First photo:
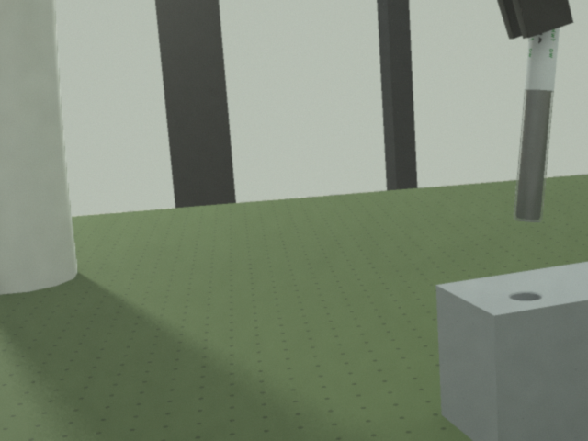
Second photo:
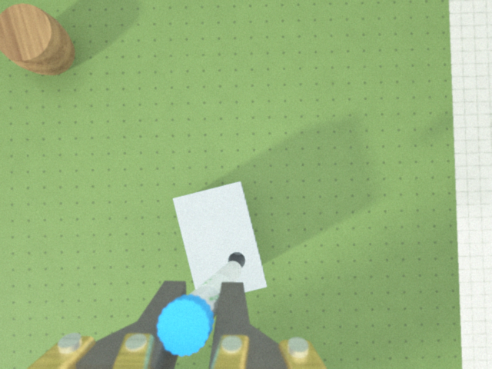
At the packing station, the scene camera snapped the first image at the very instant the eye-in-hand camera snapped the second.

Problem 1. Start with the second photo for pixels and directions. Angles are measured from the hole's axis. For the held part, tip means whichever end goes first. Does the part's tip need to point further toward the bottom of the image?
No
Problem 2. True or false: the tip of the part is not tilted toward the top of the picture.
True
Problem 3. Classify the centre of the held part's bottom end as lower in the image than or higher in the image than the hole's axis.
higher
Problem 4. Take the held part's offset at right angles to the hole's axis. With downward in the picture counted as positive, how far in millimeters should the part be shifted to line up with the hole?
+1.7 mm
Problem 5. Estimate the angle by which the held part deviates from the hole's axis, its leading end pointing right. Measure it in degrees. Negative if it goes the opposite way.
5
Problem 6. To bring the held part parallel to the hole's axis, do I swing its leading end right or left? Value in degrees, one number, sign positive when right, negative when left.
-5
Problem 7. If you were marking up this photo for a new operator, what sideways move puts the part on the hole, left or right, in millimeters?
Right, 1.3 mm
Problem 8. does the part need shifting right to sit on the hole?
yes
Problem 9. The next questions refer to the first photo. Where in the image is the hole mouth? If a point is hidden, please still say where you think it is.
[525, 296]
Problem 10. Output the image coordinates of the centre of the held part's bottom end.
[527, 220]
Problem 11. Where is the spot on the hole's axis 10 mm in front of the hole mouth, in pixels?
[525, 270]
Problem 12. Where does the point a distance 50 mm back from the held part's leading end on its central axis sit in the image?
[539, 84]
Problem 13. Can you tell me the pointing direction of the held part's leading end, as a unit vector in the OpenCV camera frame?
[-0.06, 0.99, 0.10]
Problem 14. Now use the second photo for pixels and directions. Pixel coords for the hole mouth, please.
[236, 260]
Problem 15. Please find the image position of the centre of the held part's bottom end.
[233, 270]
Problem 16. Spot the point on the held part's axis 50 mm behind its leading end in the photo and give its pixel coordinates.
[217, 288]
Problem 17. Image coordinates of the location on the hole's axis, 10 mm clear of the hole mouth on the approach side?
[236, 264]
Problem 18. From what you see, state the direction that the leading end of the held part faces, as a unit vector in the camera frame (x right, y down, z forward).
[0.08, 0.15, 0.99]
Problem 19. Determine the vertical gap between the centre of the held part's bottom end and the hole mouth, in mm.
28.4 mm
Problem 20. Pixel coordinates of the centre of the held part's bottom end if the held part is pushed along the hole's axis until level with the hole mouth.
[234, 258]
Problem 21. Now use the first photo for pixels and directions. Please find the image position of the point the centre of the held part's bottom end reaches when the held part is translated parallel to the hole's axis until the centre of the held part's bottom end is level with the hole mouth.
[529, 294]
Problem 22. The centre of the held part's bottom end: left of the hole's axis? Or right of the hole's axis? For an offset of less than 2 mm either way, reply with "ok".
ok
